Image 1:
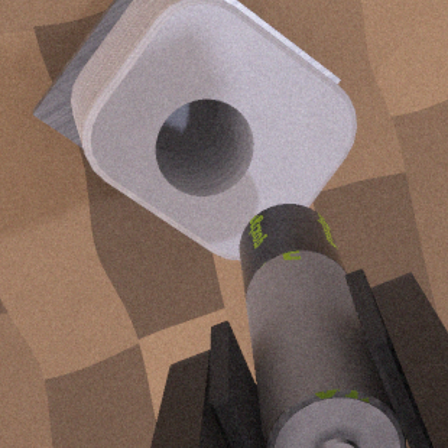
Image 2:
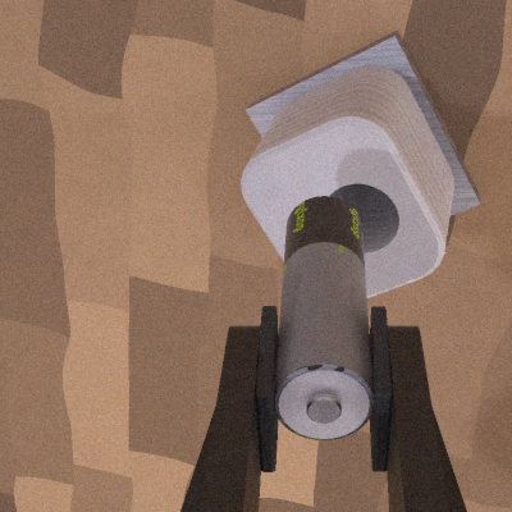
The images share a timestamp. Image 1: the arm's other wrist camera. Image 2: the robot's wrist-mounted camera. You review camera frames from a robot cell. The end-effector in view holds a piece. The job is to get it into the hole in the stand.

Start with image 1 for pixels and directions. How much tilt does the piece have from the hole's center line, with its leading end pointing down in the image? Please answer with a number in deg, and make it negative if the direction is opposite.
-4
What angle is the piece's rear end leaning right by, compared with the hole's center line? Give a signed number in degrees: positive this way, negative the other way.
-10
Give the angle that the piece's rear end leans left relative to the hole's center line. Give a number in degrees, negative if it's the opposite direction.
+10
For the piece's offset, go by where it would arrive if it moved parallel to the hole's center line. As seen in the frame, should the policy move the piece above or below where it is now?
Above
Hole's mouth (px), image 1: (205,148)
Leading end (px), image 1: (286,247)
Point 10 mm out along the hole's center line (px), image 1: (217,163)
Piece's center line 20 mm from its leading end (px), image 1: (302,311)
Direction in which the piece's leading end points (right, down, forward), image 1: [-0.04, -0.28, 0.96]
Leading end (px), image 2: (324,228)
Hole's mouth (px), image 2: (360,219)
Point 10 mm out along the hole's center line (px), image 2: (353,242)
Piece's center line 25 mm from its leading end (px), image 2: (324,304)
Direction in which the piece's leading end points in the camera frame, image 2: [-0.01, -0.57, 0.82]
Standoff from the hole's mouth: 25.1 mm
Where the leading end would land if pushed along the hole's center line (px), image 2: (346,170)
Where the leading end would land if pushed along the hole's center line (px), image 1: (247,197)
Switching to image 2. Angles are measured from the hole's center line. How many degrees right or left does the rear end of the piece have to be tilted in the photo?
10° left.
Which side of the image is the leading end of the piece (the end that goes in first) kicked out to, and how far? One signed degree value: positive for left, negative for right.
10°
